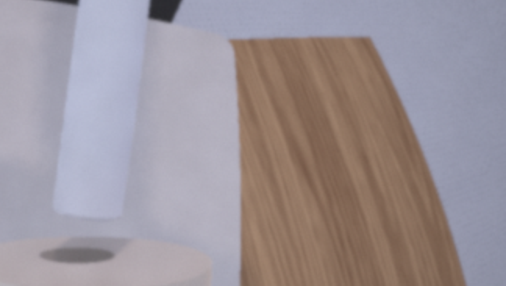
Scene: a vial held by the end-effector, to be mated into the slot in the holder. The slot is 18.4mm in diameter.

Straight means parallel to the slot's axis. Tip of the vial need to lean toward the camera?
Yes
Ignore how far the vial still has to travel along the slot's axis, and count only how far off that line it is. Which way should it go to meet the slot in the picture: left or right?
Left
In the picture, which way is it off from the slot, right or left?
right
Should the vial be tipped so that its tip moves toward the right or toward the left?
Its tip should move toward the right.
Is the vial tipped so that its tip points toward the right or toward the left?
Its tip points toward the left.
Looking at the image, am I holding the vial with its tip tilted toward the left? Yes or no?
Yes
